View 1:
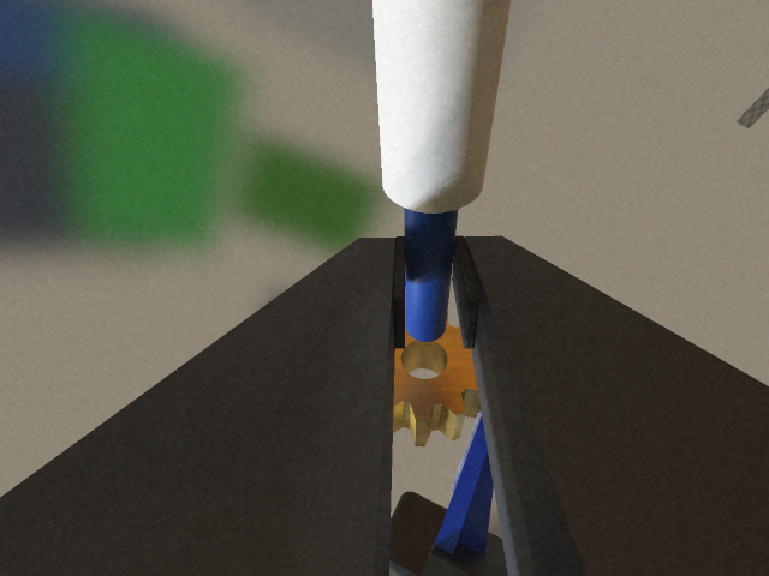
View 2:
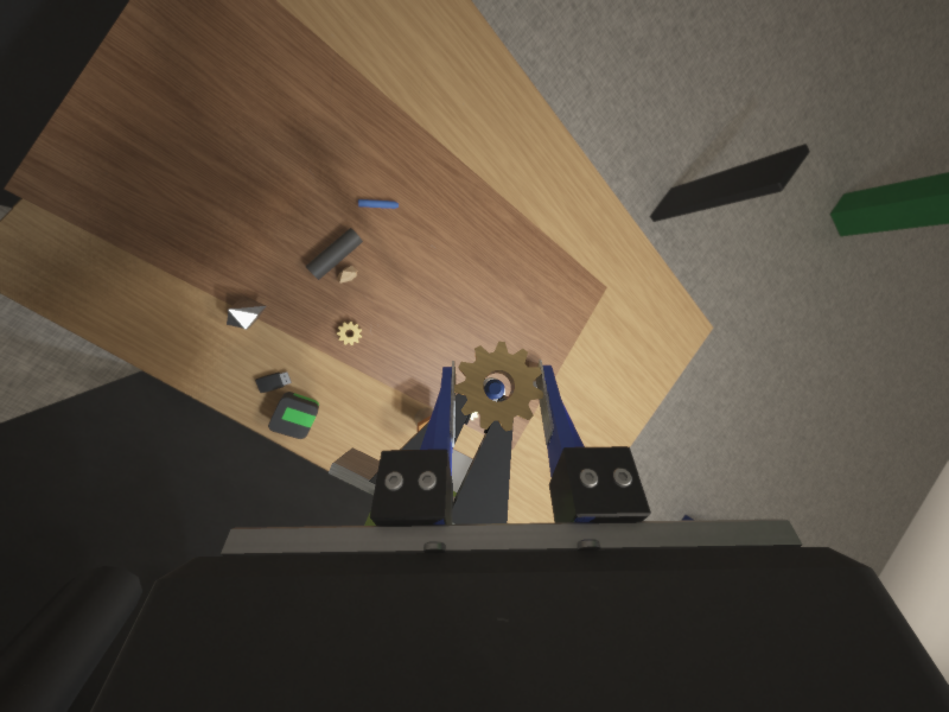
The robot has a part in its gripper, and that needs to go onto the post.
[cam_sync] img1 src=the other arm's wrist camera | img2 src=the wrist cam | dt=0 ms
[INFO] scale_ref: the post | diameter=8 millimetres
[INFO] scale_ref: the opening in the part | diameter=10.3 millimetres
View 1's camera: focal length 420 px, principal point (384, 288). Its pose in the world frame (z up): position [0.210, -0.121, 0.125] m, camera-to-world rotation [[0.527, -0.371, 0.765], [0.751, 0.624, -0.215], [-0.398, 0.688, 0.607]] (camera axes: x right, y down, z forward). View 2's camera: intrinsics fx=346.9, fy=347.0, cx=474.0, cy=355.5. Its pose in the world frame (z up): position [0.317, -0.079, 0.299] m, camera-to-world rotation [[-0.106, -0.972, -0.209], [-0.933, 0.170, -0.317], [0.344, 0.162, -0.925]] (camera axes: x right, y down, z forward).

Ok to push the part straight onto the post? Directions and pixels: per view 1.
Yes. It's lined up and straight, so slide it straight on.
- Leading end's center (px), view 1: (424, 358)
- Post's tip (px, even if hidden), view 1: (425, 330)
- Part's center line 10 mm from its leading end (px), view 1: (423, 381)
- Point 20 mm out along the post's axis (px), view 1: (423, 380)
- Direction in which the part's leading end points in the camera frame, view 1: [-0.04, -0.67, -0.74]
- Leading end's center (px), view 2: (496, 387)
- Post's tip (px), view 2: (495, 388)
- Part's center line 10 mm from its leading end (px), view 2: (498, 386)
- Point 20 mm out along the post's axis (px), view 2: (498, 386)
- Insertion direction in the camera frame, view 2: [0.00, 0.14, 0.99]
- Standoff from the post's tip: 10.4 mm
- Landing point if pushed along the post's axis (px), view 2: (495, 388)
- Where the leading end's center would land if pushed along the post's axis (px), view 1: (425, 330)
